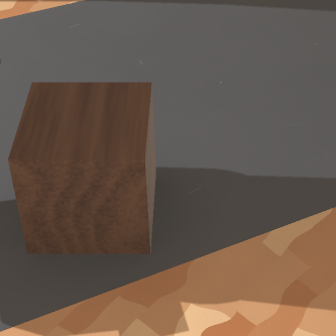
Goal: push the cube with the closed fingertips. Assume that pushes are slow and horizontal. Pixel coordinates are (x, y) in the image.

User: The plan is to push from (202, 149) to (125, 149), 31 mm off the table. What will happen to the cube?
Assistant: It slides, and turns counterclockwise by about 15° (seen from above).

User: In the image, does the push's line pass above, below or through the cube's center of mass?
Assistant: Above it

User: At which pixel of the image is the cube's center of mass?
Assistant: (90, 166)

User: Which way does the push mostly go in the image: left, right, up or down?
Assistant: left
